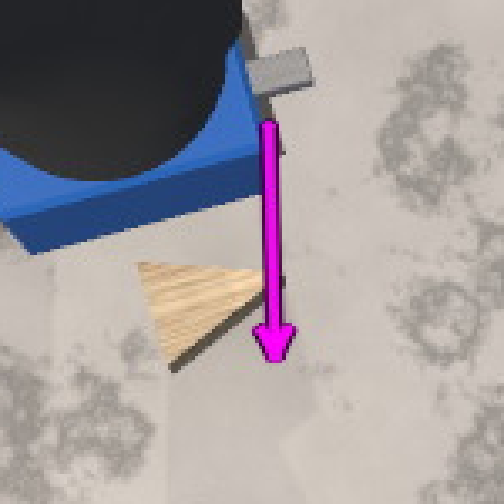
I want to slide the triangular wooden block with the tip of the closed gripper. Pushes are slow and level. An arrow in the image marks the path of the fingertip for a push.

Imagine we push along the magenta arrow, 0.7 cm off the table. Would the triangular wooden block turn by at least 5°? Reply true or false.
true

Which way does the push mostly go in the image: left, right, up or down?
down

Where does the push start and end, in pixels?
From (268, 125) to (275, 356)
